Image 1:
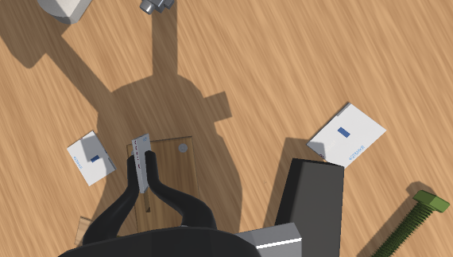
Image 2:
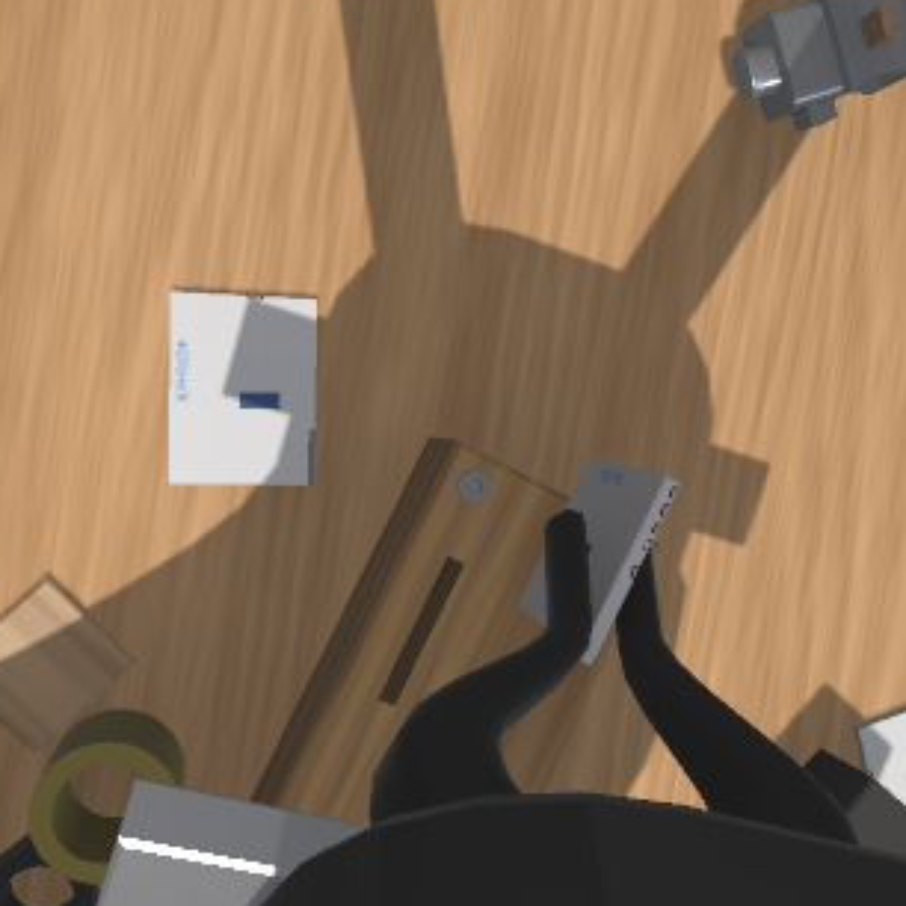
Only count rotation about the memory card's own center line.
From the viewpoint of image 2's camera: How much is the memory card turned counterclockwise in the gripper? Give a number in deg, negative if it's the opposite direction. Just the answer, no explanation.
-9
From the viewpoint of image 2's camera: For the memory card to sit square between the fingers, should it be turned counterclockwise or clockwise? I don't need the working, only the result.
Counterclockwise
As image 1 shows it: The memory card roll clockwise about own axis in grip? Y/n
Yes
